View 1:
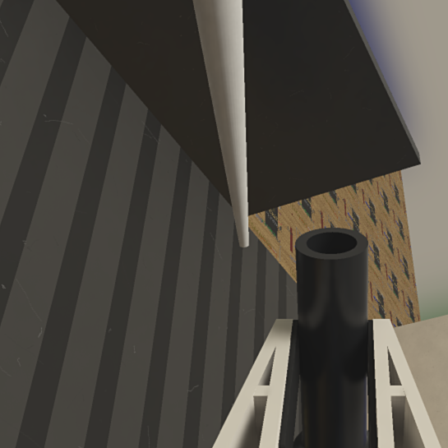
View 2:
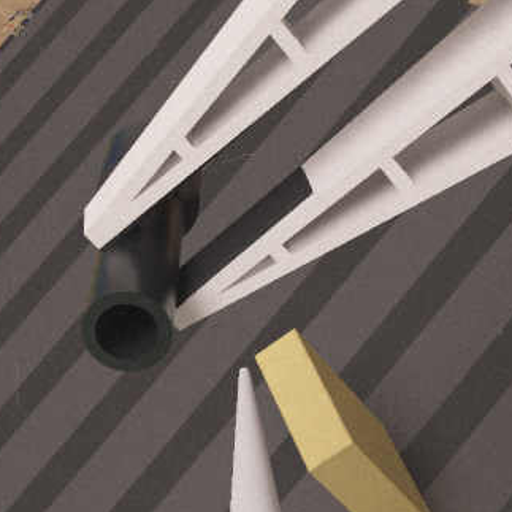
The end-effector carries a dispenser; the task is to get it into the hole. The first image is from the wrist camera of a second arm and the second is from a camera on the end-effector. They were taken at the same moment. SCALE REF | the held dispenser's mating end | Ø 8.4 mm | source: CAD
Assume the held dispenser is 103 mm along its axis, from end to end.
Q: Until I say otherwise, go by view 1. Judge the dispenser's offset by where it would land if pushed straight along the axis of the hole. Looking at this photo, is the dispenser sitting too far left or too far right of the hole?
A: It's sitting too far left.

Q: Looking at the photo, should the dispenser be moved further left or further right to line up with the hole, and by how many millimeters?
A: Further right, 16.9 mm

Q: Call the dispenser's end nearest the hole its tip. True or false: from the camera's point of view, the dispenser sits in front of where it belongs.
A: True

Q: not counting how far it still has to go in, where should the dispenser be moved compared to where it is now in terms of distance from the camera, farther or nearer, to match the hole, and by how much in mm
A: farther, 10.0 mm

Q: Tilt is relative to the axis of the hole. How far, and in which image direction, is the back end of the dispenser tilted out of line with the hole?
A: 2° to the left

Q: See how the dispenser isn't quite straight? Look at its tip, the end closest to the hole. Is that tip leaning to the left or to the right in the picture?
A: Right
